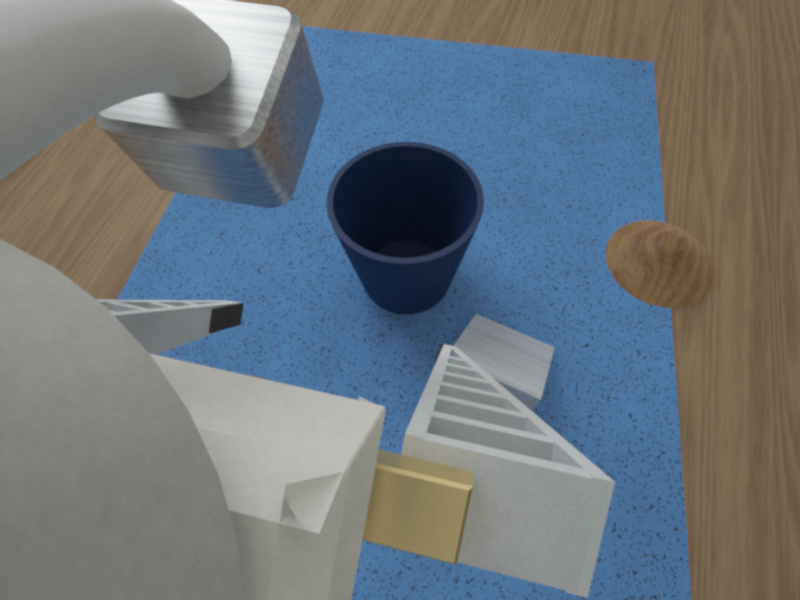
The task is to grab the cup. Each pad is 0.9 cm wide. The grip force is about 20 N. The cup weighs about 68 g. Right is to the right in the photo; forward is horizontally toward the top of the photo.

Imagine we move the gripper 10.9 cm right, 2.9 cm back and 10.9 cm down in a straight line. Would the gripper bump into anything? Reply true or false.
false
